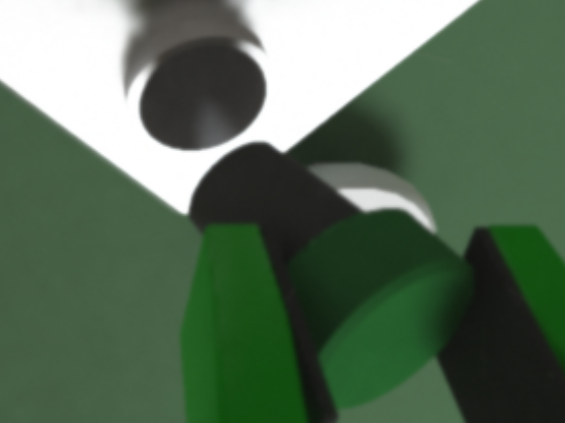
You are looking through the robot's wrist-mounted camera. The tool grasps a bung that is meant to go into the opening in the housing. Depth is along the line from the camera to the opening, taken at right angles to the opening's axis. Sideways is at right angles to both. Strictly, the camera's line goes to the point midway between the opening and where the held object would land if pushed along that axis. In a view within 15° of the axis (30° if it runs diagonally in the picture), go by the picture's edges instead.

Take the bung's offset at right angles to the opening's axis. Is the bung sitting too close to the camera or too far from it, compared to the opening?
Too far
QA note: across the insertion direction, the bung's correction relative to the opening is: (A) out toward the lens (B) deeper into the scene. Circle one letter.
A
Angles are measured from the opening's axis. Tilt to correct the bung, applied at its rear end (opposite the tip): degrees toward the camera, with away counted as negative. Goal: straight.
14°
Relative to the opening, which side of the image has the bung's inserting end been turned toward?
Left
